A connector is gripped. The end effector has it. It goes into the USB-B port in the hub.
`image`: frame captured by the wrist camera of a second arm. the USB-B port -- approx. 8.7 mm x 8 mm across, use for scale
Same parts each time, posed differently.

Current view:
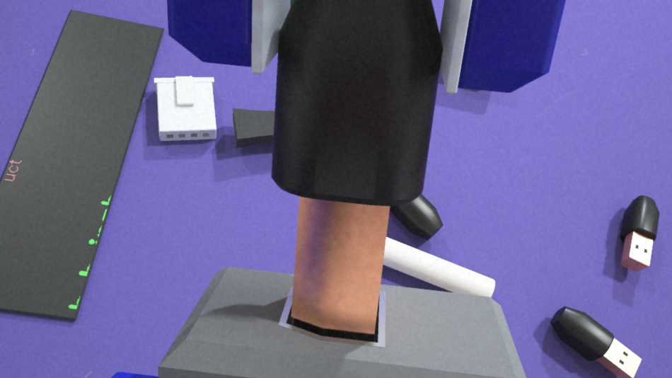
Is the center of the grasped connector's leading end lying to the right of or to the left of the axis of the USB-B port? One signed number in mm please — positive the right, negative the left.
0.0
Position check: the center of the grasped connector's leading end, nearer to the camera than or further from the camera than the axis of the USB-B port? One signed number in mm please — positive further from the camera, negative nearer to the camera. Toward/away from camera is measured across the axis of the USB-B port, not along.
0.0
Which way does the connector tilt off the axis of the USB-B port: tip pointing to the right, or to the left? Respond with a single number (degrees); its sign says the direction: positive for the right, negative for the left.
0
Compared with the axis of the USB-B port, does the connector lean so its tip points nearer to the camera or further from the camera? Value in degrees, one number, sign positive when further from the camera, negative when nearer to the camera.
0
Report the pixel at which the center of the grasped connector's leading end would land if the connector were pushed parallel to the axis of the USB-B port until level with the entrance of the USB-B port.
[334, 311]
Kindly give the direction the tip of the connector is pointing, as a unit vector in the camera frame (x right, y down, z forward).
[-0.09, 0.94, 0.32]

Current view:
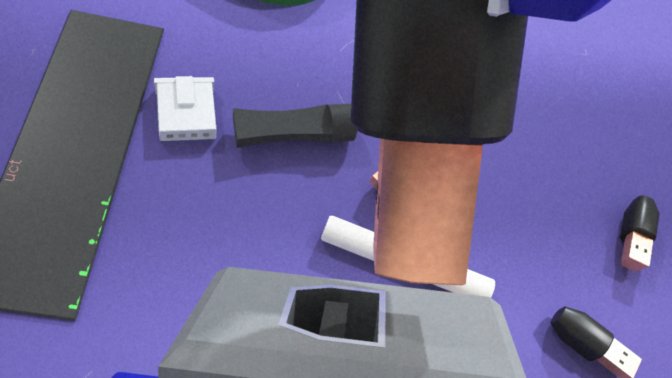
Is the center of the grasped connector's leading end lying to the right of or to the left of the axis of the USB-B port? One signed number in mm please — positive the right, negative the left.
+6.6
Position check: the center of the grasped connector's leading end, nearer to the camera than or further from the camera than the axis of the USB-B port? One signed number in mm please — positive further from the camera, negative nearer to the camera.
-0.2
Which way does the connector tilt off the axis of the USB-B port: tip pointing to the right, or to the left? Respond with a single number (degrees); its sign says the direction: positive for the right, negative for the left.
+3
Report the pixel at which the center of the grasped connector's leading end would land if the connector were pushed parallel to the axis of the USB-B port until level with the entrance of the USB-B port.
[407, 322]
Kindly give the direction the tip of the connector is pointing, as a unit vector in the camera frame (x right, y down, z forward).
[-0.04, 0.95, 0.32]

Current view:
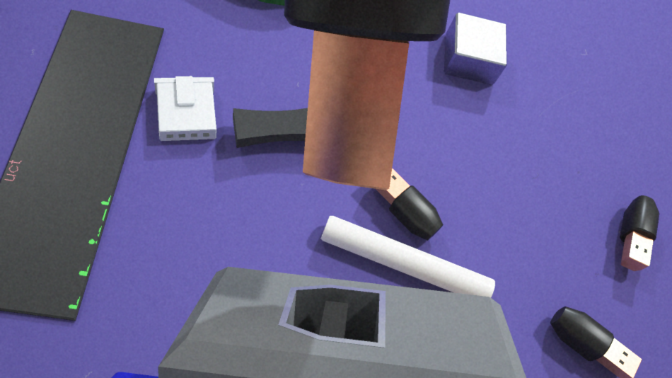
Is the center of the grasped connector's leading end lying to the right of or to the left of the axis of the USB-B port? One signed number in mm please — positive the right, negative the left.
0.0
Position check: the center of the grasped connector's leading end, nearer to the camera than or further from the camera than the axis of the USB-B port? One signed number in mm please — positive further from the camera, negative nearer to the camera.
+1.8
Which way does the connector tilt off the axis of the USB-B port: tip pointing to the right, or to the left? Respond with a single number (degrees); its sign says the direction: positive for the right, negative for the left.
-1
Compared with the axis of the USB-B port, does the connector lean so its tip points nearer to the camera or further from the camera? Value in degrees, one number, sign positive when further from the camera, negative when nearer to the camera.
+3
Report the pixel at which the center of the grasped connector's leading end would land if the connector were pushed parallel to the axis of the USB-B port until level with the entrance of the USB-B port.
[336, 301]
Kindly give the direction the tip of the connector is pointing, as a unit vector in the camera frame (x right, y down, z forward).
[-0.10, 0.93, 0.36]

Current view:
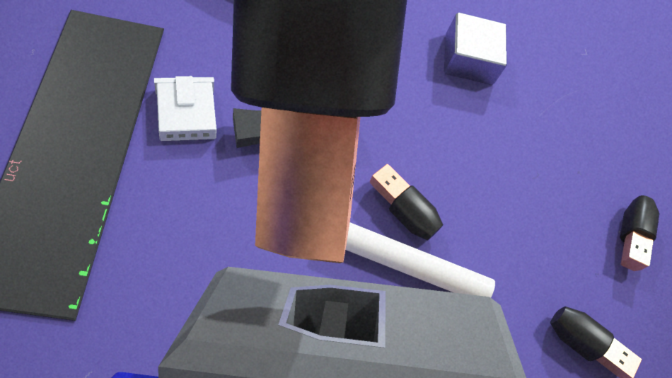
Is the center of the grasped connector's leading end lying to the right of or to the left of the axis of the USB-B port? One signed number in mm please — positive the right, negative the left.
-3.3
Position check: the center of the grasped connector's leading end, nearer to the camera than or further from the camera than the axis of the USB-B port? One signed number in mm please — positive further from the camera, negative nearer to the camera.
-1.2
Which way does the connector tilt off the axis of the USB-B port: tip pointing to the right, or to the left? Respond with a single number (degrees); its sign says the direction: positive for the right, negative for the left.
0
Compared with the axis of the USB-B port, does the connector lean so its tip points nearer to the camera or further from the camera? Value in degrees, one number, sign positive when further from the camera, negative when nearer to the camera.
0
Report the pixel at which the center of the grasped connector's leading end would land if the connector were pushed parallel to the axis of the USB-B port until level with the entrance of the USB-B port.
[298, 315]
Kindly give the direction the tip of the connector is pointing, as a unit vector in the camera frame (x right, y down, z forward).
[-0.09, 0.94, 0.32]

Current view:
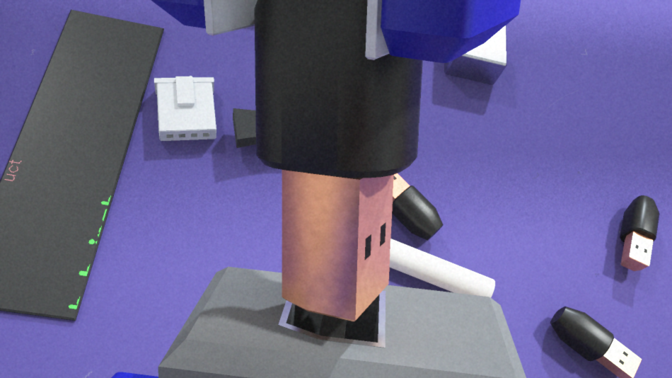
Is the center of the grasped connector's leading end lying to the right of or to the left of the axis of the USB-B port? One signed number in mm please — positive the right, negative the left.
-0.2
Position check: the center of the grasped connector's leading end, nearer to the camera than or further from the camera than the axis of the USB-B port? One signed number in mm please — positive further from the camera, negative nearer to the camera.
-1.5
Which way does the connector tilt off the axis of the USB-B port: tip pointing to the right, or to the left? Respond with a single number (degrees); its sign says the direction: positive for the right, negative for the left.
+4
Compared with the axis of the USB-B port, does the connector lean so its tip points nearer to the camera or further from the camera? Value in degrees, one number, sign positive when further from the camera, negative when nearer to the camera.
-4
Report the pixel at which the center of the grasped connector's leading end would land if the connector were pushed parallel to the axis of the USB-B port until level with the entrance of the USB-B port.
[331, 319]
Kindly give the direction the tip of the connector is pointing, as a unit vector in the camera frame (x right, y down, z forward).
[-0.02, 0.97, 0.25]

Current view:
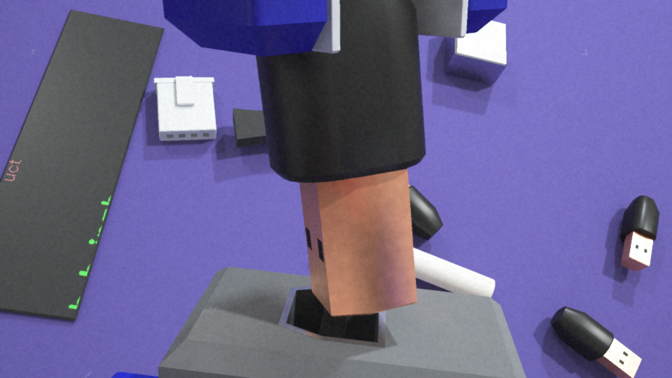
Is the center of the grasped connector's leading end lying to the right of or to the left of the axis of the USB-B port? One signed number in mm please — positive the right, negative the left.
+2.2
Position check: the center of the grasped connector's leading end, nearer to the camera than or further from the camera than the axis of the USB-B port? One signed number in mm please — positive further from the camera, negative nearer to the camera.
-0.6
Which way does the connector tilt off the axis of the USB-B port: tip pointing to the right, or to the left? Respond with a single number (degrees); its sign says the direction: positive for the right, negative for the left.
+11
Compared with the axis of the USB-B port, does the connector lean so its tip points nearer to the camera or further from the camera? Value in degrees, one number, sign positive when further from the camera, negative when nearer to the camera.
-4
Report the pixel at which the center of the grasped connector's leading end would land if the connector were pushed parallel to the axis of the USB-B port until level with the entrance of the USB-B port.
[358, 317]
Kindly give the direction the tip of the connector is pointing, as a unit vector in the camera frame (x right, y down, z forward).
[0.10, 0.97, 0.24]

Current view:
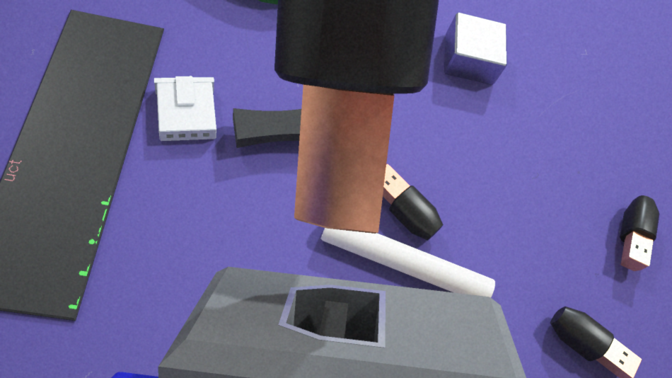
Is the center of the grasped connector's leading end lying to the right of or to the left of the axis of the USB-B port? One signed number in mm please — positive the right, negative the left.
-0.5
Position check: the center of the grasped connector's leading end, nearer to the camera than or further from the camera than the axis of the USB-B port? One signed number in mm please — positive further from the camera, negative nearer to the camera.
+2.3
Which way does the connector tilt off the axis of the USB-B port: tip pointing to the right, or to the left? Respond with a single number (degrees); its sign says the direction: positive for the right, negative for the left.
0
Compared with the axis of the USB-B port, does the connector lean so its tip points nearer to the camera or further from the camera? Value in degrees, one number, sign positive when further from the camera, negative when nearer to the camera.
0
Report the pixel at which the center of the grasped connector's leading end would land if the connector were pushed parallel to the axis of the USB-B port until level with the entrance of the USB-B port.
[330, 298]
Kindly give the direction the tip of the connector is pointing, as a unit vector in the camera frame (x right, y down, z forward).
[-0.09, 0.94, 0.32]

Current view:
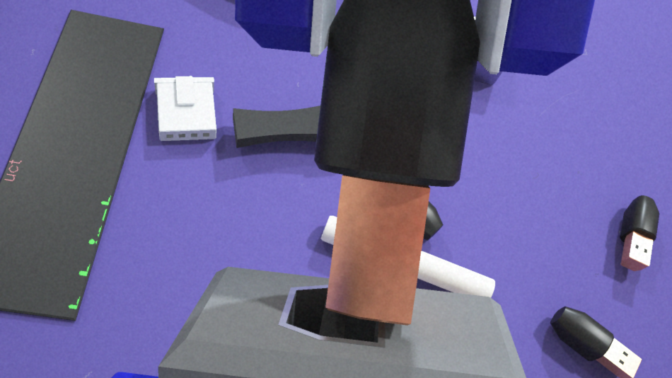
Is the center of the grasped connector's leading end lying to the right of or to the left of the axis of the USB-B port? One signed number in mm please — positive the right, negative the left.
+2.9
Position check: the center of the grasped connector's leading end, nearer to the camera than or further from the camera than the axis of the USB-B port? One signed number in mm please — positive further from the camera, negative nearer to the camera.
-0.1
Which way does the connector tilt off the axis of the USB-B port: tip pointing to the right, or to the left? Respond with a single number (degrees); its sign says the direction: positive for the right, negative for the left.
-1
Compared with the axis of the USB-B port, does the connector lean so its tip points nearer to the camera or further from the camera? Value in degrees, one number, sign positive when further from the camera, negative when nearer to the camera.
-12
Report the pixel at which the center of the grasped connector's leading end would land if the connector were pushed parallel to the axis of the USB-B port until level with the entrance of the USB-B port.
[366, 315]
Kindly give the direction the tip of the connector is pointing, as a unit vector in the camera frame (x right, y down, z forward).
[-0.12, 0.98, 0.12]
